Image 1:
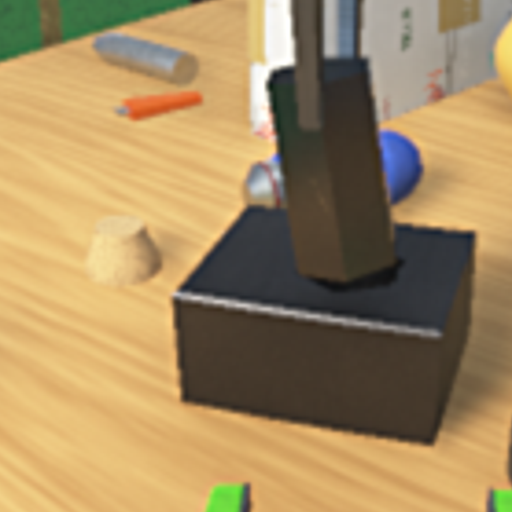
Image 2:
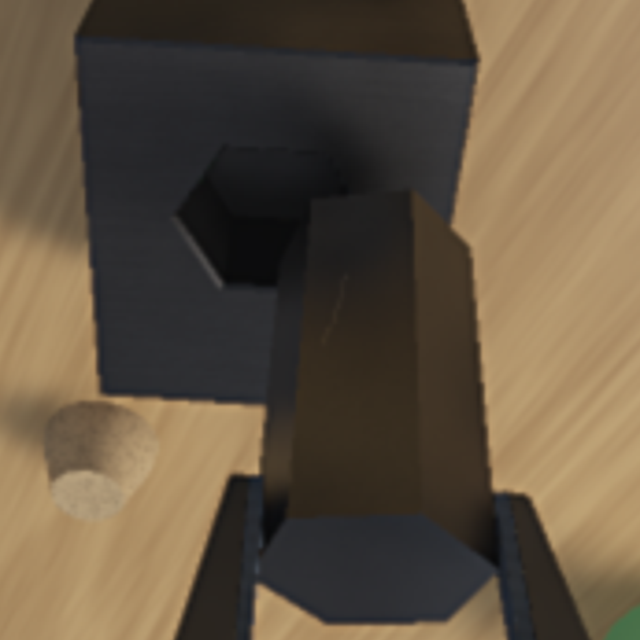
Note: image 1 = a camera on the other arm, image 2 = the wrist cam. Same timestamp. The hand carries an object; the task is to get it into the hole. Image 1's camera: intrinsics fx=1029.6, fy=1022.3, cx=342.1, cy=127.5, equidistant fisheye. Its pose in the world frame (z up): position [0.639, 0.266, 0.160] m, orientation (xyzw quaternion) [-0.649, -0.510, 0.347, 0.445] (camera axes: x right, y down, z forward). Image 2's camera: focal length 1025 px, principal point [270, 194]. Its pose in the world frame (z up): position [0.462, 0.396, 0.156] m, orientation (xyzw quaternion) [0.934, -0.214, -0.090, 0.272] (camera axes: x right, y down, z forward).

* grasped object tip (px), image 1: [348, 257]
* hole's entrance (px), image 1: [350, 264]
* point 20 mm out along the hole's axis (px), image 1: [351, 193]
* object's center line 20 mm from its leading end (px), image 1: [335, 178]
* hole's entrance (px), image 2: [271, 224]
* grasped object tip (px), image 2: [374, 255]
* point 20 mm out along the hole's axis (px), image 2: [264, 311]
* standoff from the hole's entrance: 10.2 mm
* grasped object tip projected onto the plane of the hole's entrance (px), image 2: [371, 213]
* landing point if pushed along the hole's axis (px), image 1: [347, 294]
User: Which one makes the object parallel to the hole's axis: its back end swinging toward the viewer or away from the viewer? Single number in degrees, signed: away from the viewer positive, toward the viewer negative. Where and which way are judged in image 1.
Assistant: -3.8
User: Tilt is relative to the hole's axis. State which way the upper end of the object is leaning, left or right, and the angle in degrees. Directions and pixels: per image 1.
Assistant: Left, 8.5 degrees
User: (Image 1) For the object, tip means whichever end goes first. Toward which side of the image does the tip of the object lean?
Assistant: Right
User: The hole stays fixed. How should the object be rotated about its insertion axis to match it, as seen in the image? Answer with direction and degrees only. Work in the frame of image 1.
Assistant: clockwise 13.8 degrees
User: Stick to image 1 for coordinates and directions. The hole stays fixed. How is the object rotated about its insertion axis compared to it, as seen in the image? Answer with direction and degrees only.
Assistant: counterclockwise 13.8 degrees
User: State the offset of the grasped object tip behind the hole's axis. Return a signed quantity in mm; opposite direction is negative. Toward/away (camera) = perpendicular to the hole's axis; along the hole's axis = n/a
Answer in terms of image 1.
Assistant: -14.6
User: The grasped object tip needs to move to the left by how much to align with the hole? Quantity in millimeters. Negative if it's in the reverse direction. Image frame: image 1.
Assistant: -0.7
